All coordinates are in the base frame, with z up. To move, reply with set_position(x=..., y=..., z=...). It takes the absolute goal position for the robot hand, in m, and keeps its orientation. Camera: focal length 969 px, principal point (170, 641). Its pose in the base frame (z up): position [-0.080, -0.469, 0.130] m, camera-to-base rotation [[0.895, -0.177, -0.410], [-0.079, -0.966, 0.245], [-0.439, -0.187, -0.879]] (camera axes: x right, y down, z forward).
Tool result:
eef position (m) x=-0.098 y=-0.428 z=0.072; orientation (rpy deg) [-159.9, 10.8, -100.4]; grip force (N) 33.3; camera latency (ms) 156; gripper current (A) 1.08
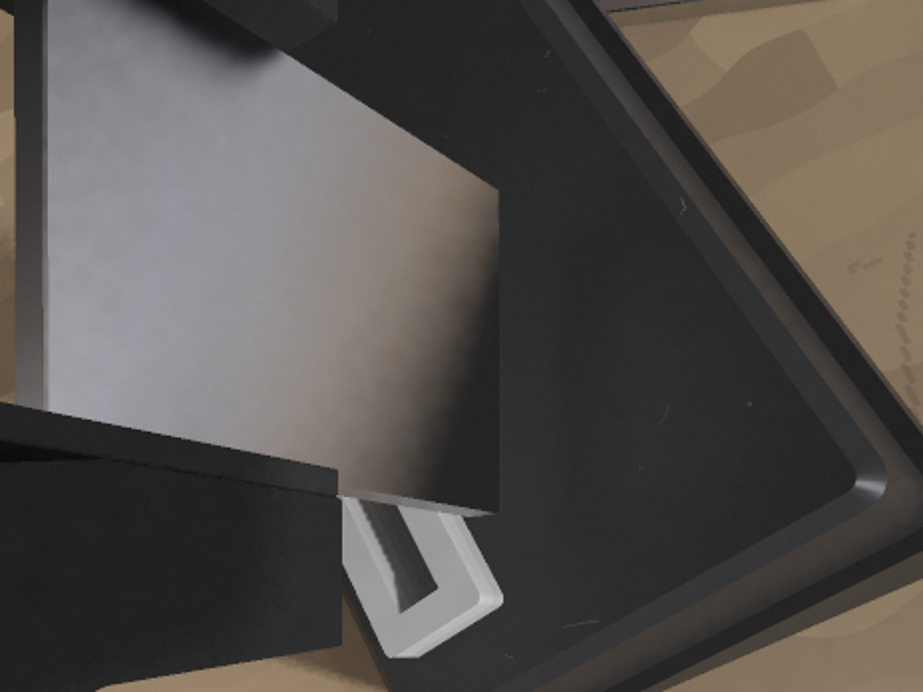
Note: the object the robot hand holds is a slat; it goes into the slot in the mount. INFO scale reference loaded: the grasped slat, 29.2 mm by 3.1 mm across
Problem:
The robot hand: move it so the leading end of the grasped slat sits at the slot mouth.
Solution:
set_position(x=-0.114, y=-0.431, z=0.058)
